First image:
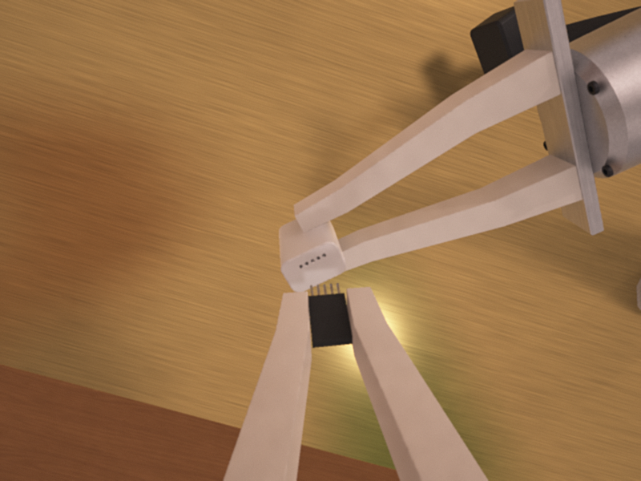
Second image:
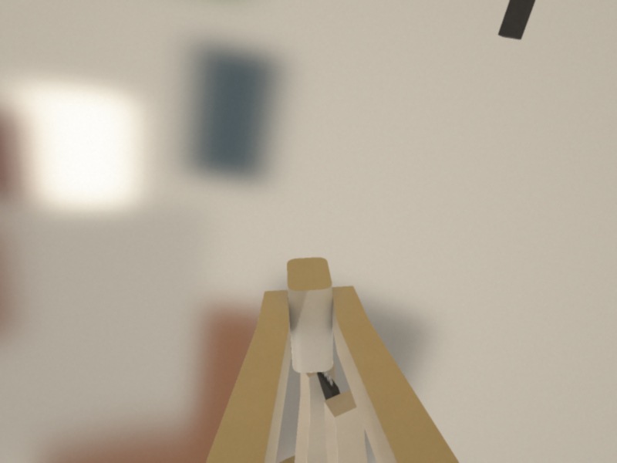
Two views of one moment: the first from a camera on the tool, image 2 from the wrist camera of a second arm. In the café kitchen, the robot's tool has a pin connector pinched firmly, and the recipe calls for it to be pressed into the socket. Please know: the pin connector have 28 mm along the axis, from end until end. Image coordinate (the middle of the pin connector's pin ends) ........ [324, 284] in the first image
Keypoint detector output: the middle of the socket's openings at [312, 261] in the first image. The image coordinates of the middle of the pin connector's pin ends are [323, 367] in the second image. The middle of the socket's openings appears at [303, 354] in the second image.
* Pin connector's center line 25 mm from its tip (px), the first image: [331, 335]
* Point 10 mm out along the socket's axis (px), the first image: [315, 273]
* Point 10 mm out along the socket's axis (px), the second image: [304, 373]
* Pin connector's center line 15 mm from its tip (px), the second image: [330, 390]
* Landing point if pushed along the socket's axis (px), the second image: [323, 353]
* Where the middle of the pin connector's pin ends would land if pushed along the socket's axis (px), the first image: [322, 275]
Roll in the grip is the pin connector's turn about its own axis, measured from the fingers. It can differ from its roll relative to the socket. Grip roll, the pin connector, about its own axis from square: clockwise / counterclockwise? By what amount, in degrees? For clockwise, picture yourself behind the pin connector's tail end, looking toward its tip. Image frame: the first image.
Clockwise, 1°
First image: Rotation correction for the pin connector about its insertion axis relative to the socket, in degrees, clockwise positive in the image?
-23
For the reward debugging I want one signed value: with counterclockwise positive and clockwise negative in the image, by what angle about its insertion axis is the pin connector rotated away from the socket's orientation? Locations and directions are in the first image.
-23°
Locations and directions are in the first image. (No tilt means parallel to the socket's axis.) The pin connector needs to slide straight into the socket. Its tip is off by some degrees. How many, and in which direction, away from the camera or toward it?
13 degrees, toward the camera.
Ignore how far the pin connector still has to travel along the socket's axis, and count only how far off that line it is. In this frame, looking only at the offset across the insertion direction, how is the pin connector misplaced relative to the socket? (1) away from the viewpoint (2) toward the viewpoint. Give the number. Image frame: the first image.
1
